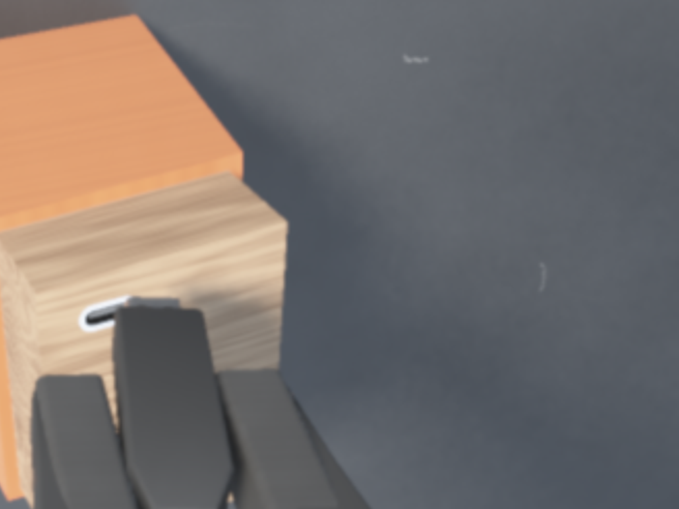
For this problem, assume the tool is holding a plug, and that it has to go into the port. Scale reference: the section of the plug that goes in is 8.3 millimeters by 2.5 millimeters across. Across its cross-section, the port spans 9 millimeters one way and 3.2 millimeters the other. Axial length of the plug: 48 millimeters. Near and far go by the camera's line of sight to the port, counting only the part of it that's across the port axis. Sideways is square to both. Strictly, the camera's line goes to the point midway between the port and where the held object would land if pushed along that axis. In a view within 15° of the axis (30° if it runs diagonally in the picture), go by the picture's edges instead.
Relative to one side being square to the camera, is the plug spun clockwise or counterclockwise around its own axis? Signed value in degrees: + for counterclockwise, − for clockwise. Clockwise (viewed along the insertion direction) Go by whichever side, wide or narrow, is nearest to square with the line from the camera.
-12
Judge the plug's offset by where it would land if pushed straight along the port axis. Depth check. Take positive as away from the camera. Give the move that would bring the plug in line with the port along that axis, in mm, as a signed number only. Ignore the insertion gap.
+11
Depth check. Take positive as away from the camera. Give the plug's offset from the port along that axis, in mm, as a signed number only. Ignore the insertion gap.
-11
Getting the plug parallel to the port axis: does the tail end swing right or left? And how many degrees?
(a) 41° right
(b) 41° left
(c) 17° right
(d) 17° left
c
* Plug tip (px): x=152, y=303
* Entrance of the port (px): x=110, y=313
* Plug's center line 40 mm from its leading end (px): x=176, y=480
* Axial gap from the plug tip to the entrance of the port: 17 mm
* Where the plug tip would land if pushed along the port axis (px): x=106, y=248
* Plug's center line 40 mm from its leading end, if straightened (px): x=297, y=473
